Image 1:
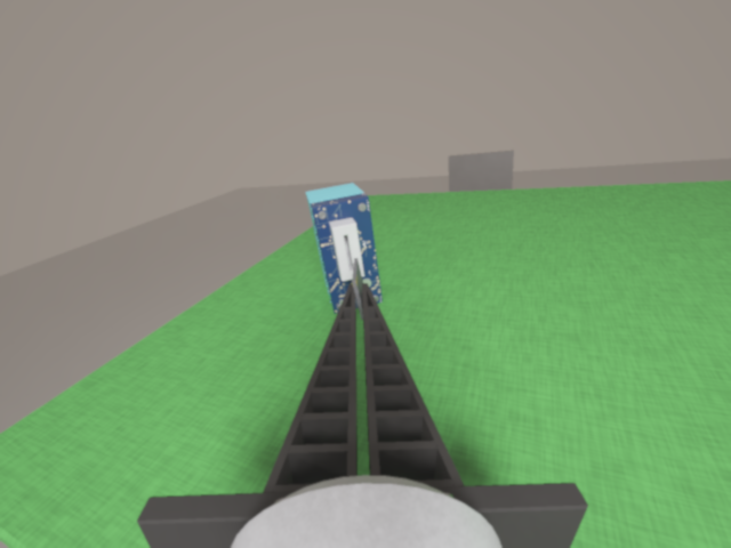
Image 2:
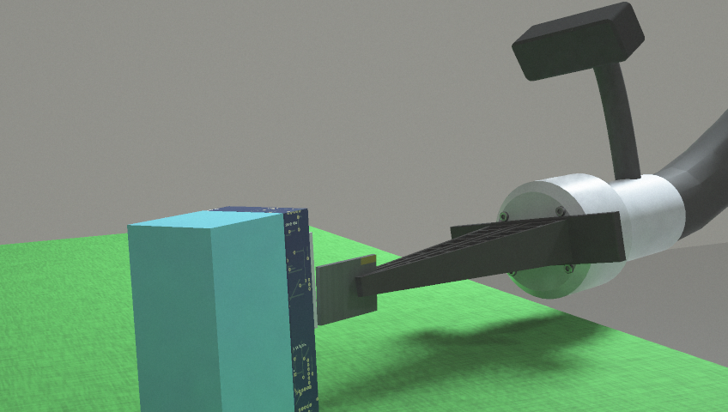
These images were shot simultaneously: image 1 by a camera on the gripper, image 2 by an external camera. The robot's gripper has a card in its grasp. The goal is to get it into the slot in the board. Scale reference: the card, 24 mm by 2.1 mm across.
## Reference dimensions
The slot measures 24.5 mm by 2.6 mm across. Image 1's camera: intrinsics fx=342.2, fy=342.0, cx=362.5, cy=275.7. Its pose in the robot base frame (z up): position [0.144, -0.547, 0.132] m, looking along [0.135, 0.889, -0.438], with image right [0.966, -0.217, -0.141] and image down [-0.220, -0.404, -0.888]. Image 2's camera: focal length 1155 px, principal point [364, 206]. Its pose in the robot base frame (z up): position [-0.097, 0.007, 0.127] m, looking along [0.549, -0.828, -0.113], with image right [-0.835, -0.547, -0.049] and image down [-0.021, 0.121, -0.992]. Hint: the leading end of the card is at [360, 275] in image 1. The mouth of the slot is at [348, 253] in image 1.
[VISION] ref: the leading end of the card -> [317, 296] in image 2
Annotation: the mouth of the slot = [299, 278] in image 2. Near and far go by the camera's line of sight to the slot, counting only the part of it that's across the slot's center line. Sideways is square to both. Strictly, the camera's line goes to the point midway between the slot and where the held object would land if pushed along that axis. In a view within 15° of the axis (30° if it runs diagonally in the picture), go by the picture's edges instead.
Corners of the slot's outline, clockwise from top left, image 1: [343, 235], [347, 234], [353, 270], [349, 270]
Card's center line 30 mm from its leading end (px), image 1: [358, 299]
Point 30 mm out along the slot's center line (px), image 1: [358, 271]
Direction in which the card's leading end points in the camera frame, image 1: [0.01, -0.43, 0.90]
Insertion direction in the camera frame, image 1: [-0.22, -0.40, 0.89]
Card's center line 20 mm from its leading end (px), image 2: [354, 287]
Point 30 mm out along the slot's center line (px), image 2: [343, 266]
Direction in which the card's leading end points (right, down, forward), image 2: [-0.72, 0.13, -0.68]
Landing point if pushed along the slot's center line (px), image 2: [295, 303]
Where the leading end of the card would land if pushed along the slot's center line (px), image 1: [355, 266]

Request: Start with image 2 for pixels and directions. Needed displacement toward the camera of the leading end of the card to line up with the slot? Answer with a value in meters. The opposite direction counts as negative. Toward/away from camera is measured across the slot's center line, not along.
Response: 0.005

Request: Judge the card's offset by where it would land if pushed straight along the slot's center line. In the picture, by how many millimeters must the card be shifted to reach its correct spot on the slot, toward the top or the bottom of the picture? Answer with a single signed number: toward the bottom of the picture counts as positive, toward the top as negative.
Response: -9 mm

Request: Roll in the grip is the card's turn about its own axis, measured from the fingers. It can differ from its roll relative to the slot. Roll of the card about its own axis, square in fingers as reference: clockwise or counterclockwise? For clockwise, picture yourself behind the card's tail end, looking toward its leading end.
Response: Counterclockwise

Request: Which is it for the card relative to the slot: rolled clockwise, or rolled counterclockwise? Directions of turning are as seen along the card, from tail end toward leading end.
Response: Counterclockwise

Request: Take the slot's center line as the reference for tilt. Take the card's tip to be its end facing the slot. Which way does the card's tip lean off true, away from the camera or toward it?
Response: Away

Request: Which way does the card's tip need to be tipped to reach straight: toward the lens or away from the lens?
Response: Toward the lens, by 13°.

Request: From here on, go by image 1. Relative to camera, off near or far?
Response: Far

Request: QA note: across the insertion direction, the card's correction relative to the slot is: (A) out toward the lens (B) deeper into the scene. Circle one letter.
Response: A
